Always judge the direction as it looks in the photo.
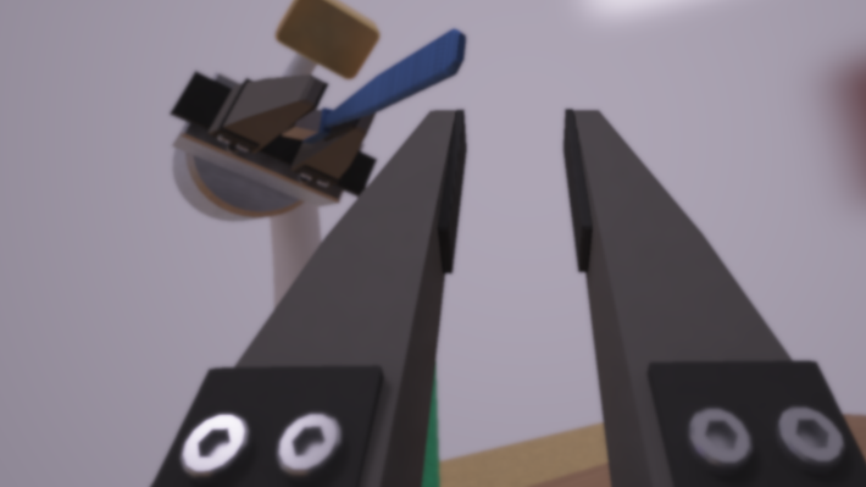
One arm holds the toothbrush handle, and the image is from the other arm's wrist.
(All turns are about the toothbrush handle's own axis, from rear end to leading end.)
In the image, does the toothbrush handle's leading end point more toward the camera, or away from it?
toward

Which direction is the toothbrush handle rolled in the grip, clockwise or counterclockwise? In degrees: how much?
15° counterclockwise
